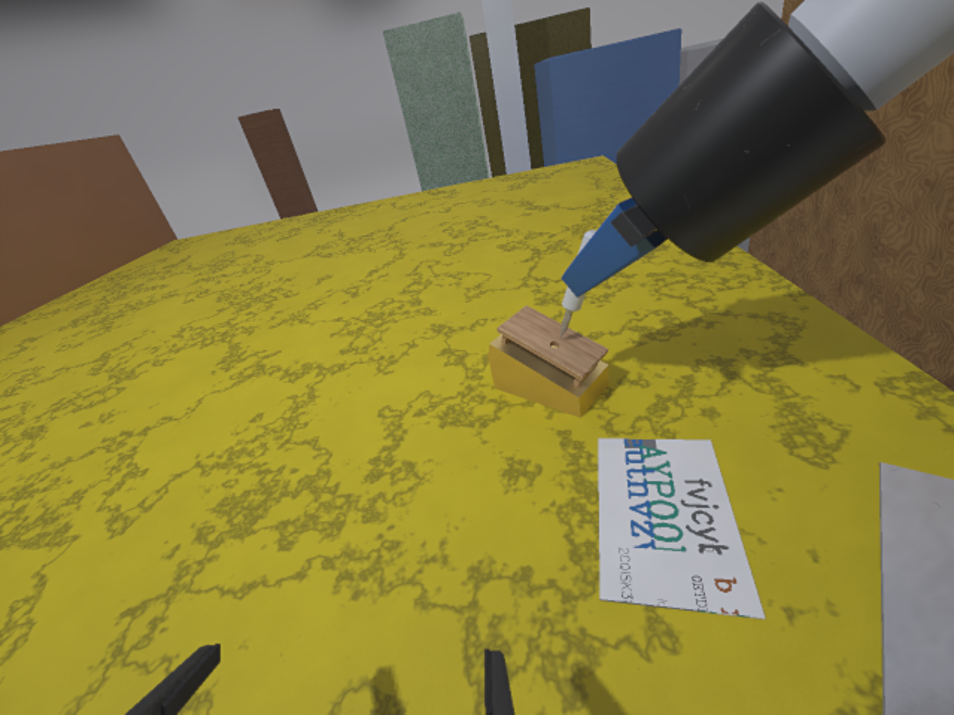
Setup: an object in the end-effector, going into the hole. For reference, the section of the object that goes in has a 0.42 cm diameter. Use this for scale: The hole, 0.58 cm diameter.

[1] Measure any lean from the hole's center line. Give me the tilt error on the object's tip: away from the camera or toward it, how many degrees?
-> Toward the camera, 10°
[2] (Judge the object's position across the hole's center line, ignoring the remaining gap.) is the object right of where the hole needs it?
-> yes
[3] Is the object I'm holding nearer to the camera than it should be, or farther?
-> It's farther than it should be.
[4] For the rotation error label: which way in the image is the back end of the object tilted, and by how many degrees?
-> Right, 3°
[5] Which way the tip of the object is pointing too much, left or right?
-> It points too much to the left.
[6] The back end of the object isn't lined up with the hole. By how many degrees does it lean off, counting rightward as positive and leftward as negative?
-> +3°
